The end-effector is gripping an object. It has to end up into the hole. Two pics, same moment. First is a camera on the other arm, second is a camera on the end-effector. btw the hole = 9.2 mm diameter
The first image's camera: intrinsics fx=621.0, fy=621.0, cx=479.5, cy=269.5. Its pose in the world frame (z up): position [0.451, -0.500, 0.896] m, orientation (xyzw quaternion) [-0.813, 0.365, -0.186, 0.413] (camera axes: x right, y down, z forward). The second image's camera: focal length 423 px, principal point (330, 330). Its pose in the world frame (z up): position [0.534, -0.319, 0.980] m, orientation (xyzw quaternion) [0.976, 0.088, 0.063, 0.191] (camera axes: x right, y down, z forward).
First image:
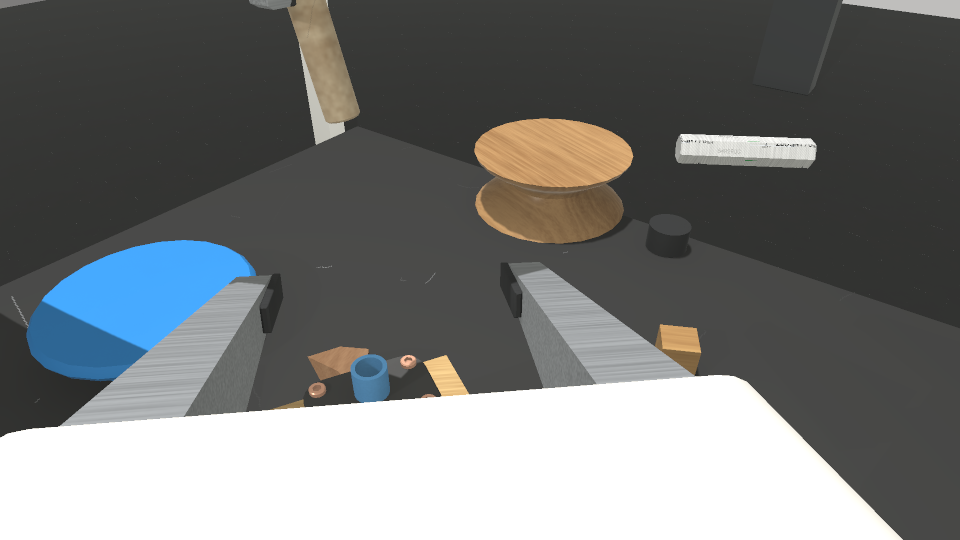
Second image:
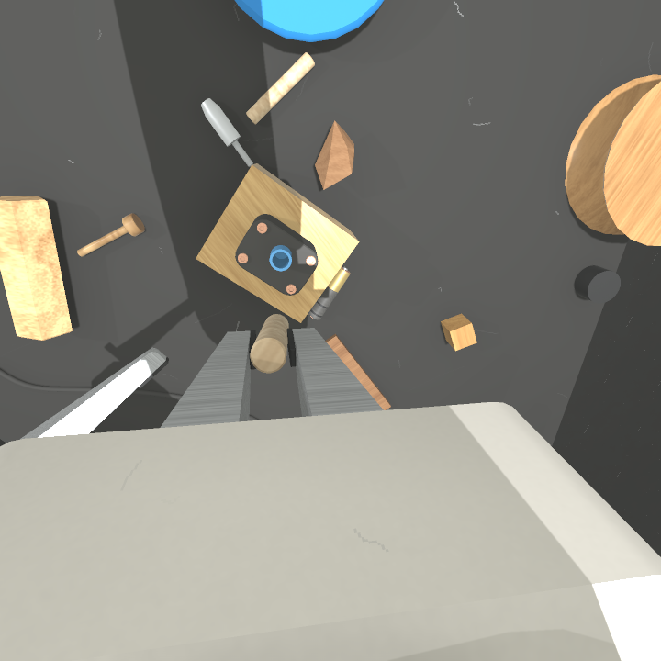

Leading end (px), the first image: (343, 118)
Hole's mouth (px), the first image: (368, 367)
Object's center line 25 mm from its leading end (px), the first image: (309, 12)
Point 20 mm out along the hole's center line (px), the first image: (362, 321)
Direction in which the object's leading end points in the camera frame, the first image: [0.21, 0.86, 0.47]
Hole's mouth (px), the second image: (280, 260)
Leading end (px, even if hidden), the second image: (276, 325)
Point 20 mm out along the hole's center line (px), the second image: (279, 269)
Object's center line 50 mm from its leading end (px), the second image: (268, 353)
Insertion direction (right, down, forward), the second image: [-0.09, -0.38, 0.92]
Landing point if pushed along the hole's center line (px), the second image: (281, 266)
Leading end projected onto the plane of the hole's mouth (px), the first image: (377, 370)

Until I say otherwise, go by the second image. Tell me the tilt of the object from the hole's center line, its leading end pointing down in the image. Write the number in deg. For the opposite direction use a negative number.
+14.0

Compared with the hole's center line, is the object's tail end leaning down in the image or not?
No

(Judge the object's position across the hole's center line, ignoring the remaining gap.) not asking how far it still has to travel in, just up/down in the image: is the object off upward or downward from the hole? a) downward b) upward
a
